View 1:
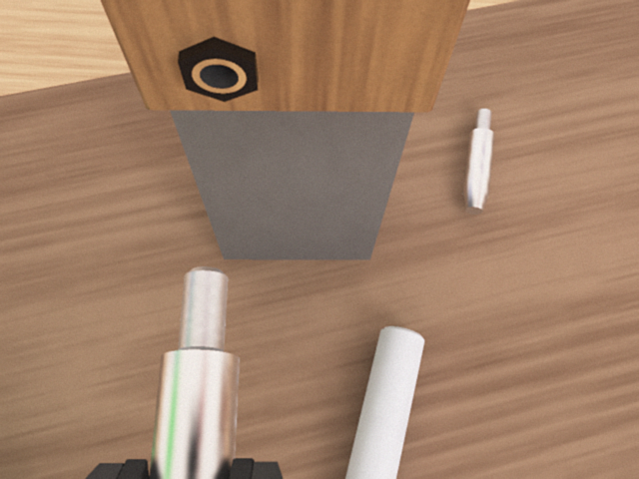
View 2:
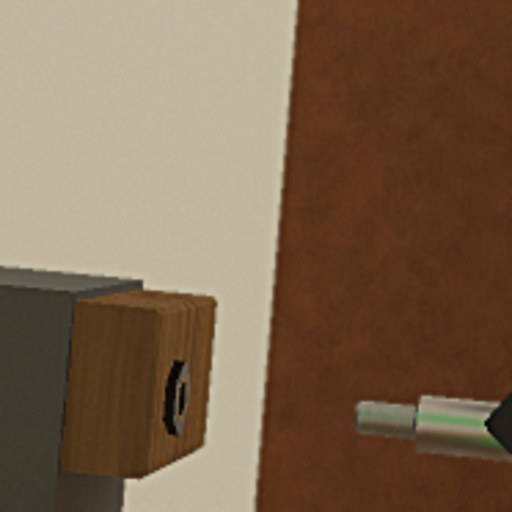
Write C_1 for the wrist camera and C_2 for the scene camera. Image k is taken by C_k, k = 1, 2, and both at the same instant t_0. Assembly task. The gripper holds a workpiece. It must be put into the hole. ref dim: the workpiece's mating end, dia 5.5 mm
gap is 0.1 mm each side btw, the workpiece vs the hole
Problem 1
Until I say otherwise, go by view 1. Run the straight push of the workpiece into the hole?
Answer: Yes. It's lined up and straight, so slide it straight in.
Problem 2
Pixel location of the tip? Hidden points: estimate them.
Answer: (206, 271)
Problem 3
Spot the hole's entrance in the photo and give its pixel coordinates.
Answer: (219, 76)
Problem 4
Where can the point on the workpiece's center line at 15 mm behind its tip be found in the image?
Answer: (198, 391)
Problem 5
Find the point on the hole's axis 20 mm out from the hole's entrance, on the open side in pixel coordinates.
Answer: (210, 198)
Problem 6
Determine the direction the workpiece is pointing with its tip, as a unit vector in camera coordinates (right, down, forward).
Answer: [-0.01, -0.93, 0.38]
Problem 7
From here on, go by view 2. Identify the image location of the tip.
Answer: (355, 416)
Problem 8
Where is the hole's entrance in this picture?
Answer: (182, 398)
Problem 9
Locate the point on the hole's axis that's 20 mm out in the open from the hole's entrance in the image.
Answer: (296, 410)
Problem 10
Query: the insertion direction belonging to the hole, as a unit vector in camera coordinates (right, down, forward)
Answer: [-0.98, -0.06, 0.18]
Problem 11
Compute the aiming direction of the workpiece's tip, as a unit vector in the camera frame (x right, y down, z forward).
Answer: [-0.98, -0.06, 0.18]
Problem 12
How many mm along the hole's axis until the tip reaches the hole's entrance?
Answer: 30.3 mm
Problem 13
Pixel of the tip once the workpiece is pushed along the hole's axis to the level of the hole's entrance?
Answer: (182, 398)
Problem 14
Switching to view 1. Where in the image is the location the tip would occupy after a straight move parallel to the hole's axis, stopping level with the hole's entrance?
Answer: (220, 76)
